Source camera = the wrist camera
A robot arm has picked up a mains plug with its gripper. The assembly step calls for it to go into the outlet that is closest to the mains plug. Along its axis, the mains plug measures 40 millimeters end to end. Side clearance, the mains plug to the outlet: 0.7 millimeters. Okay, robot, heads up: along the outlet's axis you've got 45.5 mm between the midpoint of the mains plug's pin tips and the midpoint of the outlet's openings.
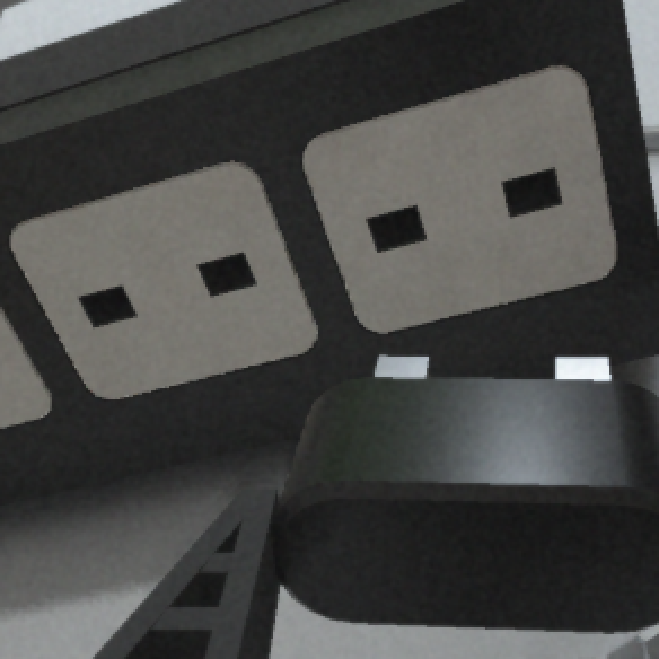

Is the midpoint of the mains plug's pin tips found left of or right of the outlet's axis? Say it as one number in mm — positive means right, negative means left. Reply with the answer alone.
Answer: 2.8

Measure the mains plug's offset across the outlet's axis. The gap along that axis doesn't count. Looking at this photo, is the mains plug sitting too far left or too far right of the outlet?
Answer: It's sitting too far right.

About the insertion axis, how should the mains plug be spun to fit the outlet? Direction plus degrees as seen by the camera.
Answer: CCW 14°

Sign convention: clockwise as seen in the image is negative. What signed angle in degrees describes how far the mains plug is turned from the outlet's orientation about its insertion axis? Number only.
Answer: -14

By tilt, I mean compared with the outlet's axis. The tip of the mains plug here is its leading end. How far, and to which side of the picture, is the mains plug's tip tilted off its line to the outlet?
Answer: 3° to the right

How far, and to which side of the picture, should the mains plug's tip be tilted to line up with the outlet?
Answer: 3° to the left

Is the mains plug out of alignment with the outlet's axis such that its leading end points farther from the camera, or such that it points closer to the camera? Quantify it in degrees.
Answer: 4° farther

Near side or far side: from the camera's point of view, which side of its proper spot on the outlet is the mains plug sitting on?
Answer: Far side

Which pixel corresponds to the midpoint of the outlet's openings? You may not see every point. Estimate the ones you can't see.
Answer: [463, 211]

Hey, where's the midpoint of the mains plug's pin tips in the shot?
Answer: [491, 369]

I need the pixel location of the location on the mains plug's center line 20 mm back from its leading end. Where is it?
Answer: [487, 454]

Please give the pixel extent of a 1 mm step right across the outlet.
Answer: 6.4

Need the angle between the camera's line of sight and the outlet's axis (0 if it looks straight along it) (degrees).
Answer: 23

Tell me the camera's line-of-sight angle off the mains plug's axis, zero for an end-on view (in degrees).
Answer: 28

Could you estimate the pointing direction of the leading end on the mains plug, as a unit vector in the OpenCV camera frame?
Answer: [0.11, -0.57, 0.81]

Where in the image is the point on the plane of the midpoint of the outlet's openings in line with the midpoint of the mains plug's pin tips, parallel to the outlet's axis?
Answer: [481, 219]
